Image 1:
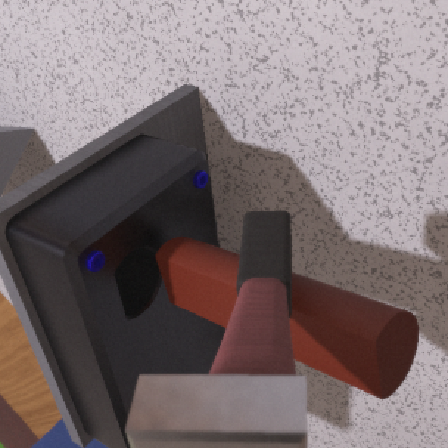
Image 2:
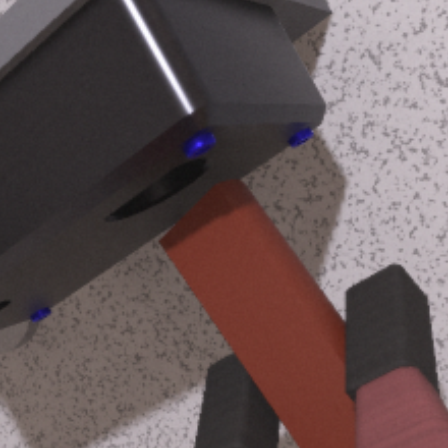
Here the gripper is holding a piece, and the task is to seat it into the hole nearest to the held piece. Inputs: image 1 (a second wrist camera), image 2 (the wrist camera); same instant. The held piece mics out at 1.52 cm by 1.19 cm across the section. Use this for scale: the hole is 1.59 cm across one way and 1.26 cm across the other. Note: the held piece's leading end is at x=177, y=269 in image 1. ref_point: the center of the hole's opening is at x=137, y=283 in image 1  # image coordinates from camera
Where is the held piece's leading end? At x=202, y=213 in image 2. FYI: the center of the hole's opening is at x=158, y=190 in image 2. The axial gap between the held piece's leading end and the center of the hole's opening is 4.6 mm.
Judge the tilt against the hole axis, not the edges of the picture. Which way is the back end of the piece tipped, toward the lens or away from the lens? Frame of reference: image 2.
Toward the lens
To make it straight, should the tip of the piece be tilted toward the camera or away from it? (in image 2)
The tip should be tilted 11° toward the camera.
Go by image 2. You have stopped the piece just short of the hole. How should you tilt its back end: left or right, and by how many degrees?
Left, 5°
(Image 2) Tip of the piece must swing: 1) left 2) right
2
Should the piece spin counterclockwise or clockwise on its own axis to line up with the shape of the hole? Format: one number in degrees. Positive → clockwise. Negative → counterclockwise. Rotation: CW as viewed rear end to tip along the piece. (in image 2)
-1
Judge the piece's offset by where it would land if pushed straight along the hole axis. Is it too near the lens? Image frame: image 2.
No
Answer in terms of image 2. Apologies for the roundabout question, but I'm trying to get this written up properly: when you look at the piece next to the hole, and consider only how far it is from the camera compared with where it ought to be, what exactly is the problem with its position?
It's too far from the camera
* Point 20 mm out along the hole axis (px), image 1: x=209, y=316
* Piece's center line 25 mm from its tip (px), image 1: x=259, y=302
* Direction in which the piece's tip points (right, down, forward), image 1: [-0.69, -0.26, 0.68]
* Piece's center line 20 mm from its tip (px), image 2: x=279, y=323
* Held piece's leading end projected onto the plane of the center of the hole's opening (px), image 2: x=186, y=186
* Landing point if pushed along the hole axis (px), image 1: x=161, y=263
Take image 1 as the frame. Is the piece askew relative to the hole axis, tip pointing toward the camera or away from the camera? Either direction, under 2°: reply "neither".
Away
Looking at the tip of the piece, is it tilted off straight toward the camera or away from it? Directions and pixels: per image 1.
Away
